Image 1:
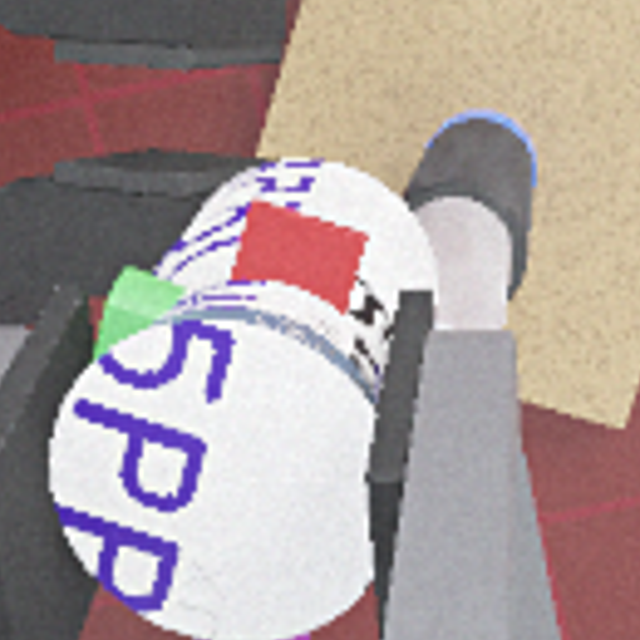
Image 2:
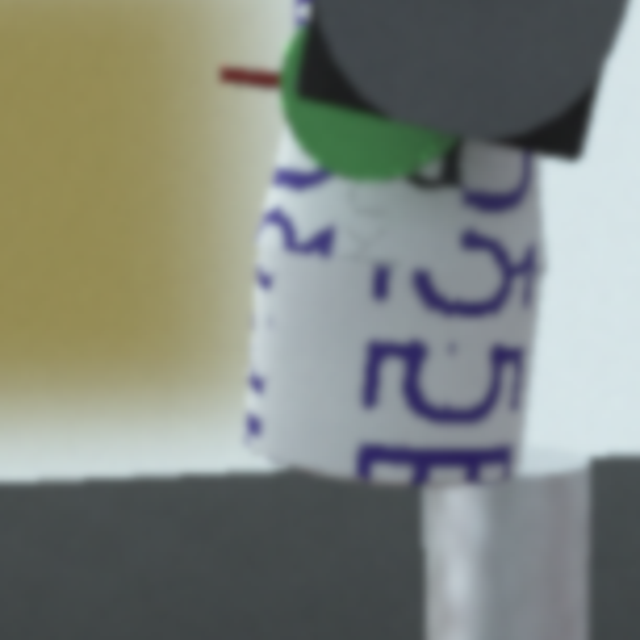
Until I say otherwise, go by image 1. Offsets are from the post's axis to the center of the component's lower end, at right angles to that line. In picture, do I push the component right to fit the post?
Yes
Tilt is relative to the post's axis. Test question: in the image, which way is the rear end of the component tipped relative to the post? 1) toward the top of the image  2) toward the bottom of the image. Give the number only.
2
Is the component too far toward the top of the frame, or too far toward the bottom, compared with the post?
Too far toward the top
